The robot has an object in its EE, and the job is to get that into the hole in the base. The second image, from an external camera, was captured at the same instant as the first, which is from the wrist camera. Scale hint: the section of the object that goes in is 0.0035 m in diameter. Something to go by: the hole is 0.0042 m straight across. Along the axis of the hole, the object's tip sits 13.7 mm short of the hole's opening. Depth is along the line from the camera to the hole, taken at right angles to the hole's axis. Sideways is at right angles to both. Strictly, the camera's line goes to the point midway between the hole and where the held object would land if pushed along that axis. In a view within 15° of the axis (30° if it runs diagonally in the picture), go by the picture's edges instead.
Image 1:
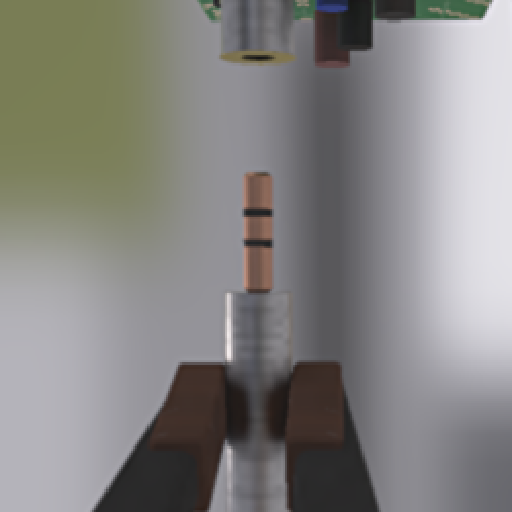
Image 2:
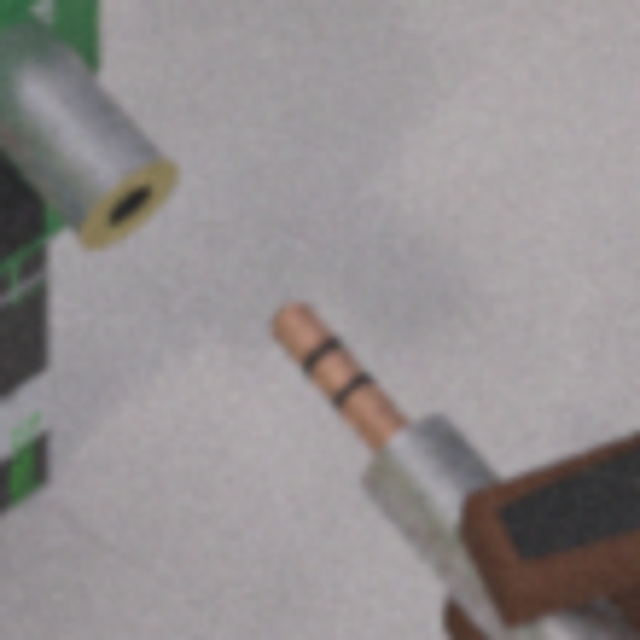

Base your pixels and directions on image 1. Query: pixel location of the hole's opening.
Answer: [258, 57]
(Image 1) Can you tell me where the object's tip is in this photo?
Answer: [257, 172]
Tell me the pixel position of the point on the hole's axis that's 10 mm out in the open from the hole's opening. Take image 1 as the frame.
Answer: [259, 143]
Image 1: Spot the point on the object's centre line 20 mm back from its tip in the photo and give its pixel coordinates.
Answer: [258, 343]
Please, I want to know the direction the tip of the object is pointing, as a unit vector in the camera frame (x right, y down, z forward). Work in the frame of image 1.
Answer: [0.01, -0.99, -0.13]
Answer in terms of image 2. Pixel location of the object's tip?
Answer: [284, 313]
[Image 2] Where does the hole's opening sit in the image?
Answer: [129, 205]
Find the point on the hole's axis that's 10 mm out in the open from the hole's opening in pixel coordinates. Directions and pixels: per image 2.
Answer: [214, 302]
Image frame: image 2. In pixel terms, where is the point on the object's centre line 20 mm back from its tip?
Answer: [457, 513]
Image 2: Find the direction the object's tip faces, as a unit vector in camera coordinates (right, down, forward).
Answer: [-0.59, -0.72, 0.37]
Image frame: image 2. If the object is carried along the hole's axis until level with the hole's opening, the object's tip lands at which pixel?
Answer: [166, 180]
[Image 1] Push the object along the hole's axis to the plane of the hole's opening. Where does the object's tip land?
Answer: [256, 52]
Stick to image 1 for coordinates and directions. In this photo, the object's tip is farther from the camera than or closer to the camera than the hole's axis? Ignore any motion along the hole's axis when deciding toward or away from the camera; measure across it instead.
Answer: Closer
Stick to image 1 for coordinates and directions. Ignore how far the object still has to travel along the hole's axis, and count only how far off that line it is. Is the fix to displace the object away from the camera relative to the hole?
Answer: Yes
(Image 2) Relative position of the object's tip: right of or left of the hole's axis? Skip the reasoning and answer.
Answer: Right
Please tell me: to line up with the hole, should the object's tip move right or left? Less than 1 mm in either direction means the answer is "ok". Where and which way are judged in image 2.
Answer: Left
